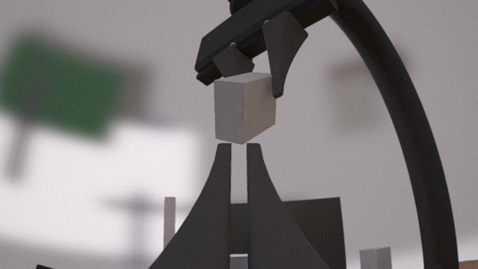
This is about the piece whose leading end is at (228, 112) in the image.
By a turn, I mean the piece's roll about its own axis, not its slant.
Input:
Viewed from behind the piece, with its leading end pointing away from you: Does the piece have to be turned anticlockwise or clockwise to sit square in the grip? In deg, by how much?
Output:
clockwise, 29.8 deg
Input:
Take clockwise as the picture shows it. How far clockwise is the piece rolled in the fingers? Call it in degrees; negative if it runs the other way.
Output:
+29.8
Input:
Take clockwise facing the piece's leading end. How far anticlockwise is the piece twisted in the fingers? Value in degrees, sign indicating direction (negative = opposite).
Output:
-29.8
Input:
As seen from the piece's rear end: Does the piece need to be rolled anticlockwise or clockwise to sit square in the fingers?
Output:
clockwise
